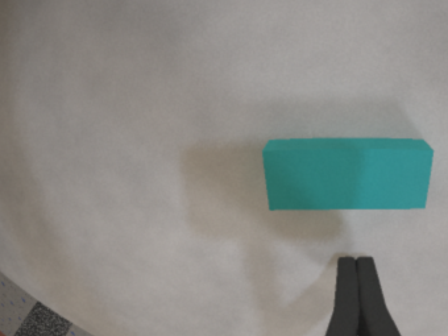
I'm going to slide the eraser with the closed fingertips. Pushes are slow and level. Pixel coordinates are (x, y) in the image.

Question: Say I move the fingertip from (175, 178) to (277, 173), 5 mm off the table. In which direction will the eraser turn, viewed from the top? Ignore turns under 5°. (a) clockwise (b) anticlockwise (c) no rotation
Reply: c
